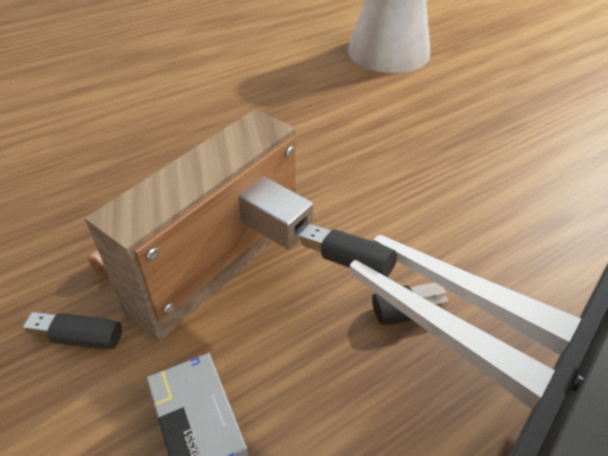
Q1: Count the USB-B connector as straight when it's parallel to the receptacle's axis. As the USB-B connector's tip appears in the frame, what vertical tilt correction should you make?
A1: Tip tilted up
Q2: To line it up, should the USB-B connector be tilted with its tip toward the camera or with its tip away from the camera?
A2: Tilt it 7° with its tip toward the camera.
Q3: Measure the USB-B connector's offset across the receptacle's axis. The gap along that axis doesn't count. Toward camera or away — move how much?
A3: 1.7 mm away from the camera.
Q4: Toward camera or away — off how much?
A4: 1.7 mm toward the camera.
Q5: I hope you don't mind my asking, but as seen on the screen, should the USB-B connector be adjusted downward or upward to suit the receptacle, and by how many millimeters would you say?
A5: Upward, 2.3 mm
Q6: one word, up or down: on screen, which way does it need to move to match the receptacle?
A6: up
